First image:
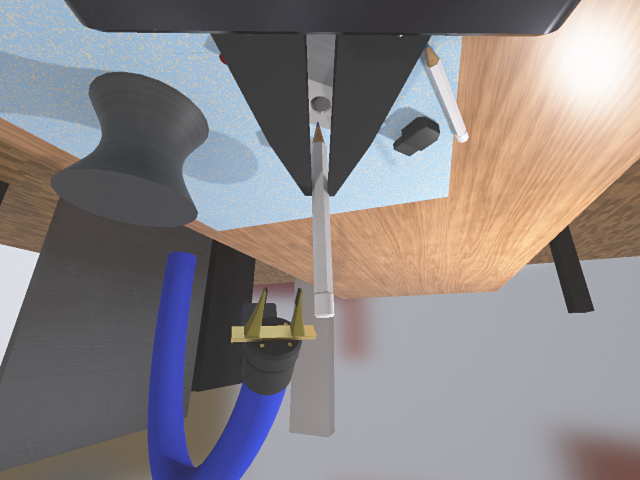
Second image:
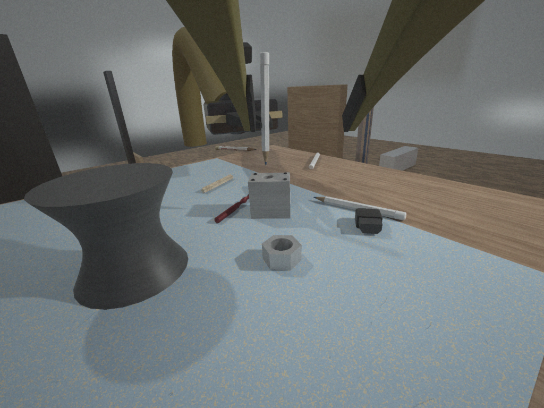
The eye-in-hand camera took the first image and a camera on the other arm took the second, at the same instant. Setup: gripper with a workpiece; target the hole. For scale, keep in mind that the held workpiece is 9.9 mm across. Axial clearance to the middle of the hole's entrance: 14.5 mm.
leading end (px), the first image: (317, 122)
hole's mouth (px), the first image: (319, 105)
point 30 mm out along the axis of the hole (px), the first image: (319, 143)
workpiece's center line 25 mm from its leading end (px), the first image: (318, 156)
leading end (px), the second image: (265, 165)
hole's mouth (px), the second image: (267, 176)
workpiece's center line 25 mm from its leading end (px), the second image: (265, 144)
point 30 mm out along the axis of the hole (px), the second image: (266, 152)
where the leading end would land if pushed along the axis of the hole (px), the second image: (266, 176)
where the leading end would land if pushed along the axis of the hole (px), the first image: (318, 104)
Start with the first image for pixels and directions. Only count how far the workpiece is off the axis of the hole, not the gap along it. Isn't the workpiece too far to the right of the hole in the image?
No
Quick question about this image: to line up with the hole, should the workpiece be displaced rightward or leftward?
It should be displaced rightward.
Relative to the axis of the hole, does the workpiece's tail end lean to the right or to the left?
right
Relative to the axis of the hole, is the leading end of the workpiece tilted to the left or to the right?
left
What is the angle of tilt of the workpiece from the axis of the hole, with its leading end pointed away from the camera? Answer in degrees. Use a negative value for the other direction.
-1
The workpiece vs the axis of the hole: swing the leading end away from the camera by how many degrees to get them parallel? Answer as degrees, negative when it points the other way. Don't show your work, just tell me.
1
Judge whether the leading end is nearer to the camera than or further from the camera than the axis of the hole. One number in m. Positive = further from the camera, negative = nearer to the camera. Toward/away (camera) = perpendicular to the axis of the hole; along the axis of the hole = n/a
-0.0008
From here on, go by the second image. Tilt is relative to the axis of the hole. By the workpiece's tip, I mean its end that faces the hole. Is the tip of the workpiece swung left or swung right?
It's swung left.
